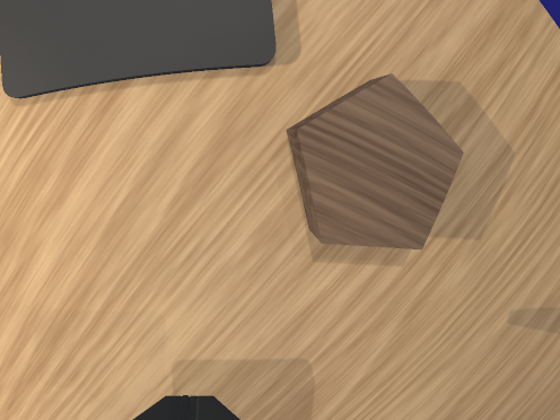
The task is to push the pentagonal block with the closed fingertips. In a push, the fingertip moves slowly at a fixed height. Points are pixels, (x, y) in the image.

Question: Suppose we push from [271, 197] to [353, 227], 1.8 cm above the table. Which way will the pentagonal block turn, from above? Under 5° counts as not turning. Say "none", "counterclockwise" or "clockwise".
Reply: counterclockwise
